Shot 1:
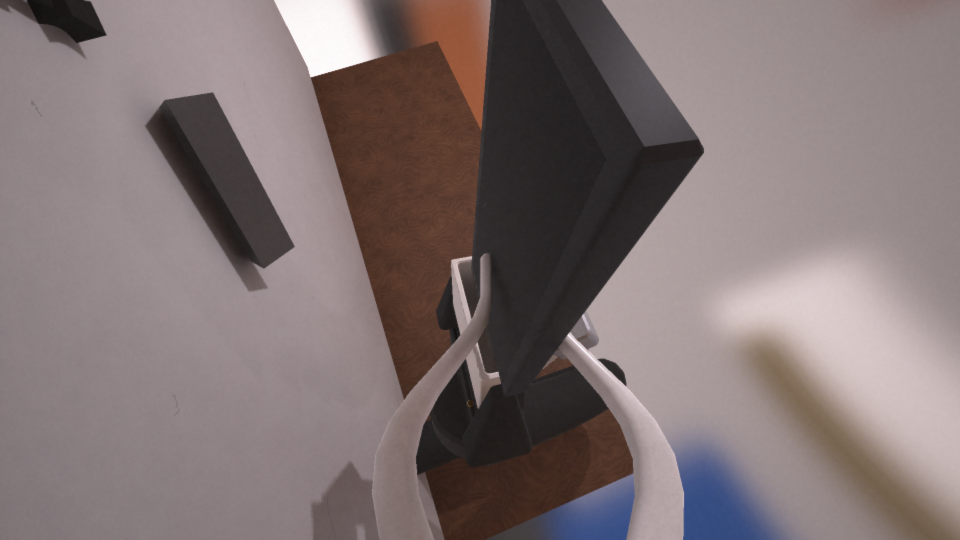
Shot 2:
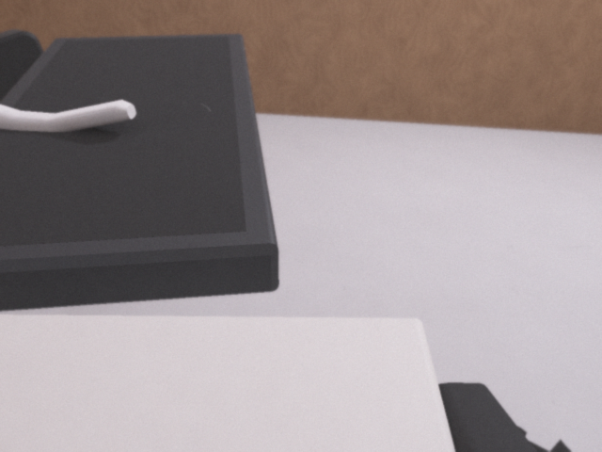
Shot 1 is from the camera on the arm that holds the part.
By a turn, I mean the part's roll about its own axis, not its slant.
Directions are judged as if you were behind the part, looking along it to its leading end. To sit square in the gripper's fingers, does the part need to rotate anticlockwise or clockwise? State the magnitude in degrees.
13° clockwise
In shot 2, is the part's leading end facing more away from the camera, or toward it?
Toward
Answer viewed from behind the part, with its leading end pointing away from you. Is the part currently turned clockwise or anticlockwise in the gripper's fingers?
Anticlockwise
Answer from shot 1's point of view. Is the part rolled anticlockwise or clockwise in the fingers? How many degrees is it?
13° anticlockwise
